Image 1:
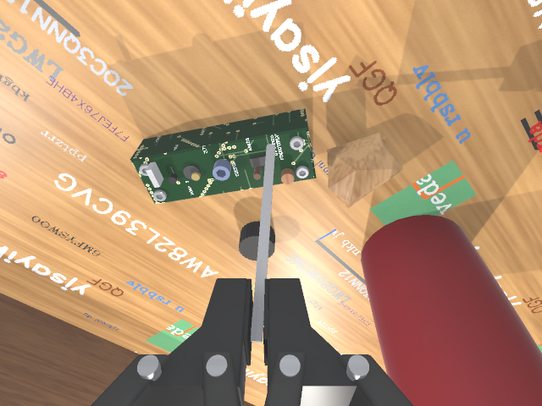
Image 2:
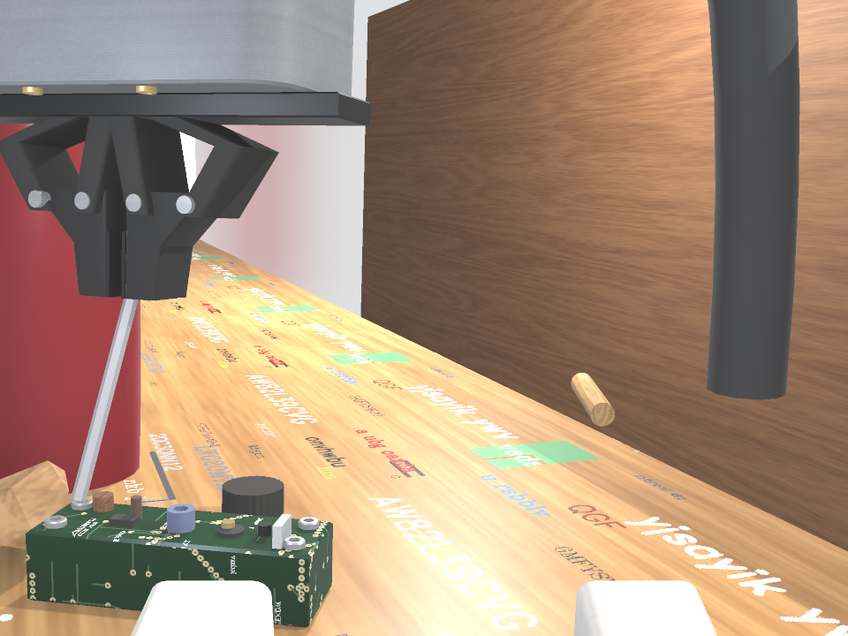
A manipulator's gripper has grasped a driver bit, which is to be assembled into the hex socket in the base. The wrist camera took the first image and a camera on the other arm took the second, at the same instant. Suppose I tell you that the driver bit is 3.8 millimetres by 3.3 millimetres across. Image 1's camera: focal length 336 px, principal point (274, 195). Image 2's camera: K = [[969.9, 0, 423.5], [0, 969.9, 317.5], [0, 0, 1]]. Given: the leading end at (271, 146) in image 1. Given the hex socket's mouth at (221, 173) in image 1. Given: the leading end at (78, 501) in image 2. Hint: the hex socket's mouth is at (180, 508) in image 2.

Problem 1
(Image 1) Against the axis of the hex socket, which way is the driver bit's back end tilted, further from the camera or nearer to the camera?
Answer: further
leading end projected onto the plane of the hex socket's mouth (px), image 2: (78, 514)
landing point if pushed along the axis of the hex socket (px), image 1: (271, 141)

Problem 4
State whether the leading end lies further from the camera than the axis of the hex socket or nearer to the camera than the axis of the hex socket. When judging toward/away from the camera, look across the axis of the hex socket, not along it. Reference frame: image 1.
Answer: nearer

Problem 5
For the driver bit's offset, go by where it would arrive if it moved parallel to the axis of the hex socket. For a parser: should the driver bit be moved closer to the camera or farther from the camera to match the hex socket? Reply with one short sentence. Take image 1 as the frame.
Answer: It should be moved farther from the camera.
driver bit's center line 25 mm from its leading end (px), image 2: (102, 406)
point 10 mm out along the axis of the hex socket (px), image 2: (180, 472)
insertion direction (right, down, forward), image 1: [0.01, -0.62, 0.79]
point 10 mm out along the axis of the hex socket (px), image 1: (217, 187)
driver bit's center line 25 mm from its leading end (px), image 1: (266, 203)

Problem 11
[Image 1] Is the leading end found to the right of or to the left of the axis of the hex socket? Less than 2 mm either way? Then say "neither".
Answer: right

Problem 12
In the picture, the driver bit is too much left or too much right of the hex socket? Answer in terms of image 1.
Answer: Too much right
